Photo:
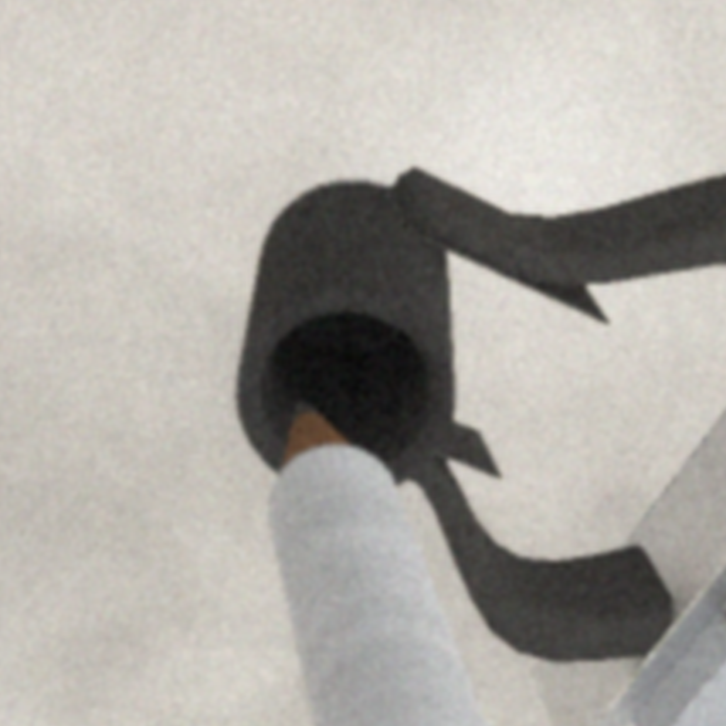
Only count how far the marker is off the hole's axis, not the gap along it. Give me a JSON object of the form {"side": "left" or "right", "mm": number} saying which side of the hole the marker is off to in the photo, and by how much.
{"side": "left", "mm": 5.1}
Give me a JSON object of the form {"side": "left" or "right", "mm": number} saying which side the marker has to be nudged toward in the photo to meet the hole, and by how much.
{"side": "right", "mm": 5.1}
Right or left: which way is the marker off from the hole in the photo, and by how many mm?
Left, 5.1 mm
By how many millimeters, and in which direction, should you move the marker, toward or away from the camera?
3.5 mm away from the camera
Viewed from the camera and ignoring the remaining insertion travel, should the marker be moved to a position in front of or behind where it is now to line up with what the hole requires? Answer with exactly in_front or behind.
behind
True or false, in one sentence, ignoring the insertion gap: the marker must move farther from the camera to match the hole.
True, it must move farther from the camera.
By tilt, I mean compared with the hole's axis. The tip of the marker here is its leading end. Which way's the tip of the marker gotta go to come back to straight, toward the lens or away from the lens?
Toward
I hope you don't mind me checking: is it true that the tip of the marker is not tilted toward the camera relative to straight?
Yes
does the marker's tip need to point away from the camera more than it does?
no
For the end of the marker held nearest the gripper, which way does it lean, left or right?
right
